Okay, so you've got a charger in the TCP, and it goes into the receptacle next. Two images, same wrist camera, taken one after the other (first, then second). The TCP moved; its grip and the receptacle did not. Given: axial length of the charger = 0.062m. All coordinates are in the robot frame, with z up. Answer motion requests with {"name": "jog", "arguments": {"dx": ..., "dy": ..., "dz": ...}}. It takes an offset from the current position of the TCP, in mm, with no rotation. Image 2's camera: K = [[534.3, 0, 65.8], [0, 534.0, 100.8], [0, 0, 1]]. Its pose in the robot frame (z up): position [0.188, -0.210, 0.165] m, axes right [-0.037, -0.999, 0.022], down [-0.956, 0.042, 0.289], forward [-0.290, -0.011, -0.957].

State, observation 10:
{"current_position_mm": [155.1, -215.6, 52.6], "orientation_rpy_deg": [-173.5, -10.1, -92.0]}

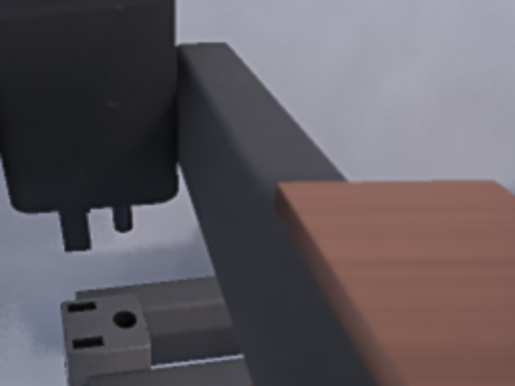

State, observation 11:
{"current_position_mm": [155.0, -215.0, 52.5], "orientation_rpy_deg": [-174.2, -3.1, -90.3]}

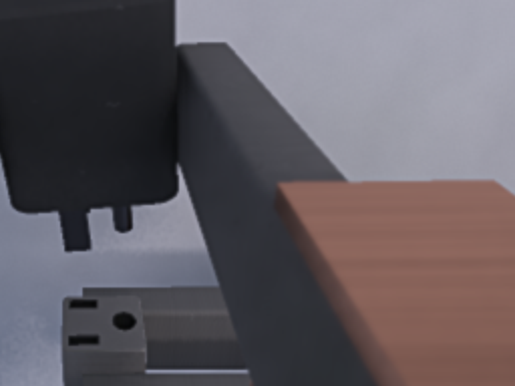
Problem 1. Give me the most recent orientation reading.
[-174.2, -3.1, -90.3]

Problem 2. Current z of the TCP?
52.5 mm

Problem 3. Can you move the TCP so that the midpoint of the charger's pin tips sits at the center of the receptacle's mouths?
{"name": "jog", "arguments": {"dx": -31.1, "dy": -0.6, "dz": -5.2}}
